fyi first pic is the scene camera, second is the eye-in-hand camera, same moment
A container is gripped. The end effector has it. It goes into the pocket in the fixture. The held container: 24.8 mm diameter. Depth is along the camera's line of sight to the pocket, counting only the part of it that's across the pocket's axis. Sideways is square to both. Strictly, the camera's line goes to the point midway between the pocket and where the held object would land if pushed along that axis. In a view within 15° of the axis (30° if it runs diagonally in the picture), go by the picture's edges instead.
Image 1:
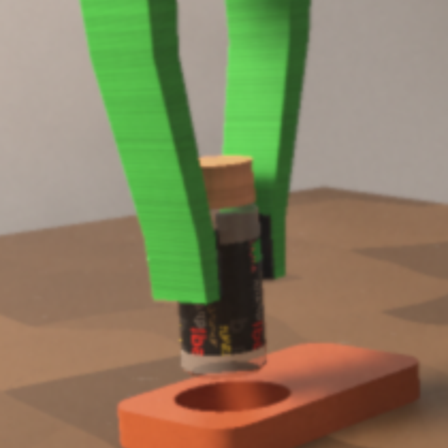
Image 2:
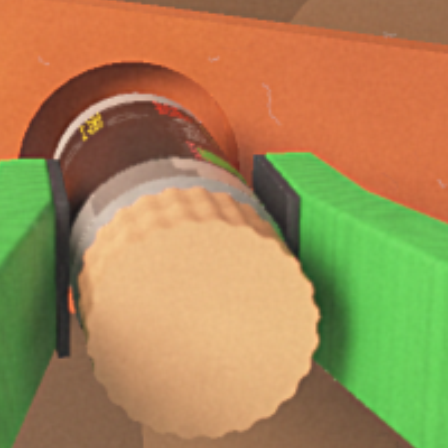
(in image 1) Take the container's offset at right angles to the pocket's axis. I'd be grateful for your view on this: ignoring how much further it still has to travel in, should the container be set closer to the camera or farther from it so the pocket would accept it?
closer

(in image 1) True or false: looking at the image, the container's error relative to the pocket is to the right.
False
